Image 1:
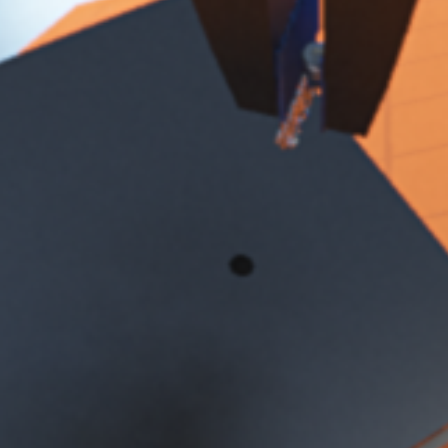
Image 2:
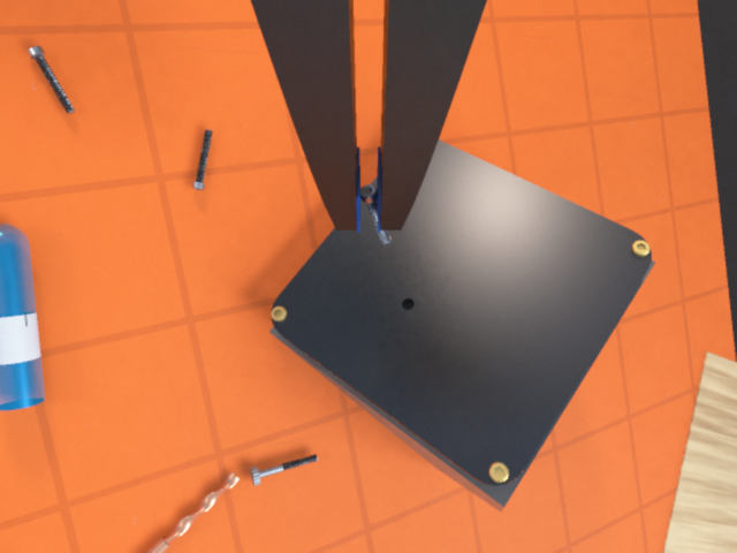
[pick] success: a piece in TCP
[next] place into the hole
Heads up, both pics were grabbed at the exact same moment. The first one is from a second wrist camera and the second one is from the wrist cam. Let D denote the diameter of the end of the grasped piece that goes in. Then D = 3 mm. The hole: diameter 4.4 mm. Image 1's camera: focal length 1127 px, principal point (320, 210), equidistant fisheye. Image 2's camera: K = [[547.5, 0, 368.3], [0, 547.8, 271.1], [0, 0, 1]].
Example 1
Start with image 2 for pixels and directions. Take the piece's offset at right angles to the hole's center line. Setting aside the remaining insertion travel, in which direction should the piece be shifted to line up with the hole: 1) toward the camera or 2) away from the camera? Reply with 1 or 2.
1

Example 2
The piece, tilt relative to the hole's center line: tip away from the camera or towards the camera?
towards

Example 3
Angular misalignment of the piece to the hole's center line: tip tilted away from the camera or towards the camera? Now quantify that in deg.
towards, 7°

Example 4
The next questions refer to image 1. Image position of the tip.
(285, 140)

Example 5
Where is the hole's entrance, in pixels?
(241, 265)

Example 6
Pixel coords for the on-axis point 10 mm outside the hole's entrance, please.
(249, 236)

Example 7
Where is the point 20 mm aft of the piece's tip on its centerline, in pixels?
(316, 64)

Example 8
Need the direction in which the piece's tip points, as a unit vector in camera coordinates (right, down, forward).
[-0.22, 0.42, 0.88]

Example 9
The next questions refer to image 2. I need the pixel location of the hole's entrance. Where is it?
(408, 304)

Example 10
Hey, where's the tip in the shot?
(386, 239)

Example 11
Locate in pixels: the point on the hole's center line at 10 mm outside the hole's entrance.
(404, 292)

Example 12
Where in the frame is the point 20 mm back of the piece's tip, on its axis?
(369, 195)

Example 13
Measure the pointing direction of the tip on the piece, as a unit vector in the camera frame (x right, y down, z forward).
[0.24, 0.52, 0.82]

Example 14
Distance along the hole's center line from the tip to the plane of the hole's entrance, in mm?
41.9 mm

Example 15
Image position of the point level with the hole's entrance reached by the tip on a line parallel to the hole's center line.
(404, 296)

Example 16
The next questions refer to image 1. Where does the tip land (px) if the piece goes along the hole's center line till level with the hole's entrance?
(242, 281)

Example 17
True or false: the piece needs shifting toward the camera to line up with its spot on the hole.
False
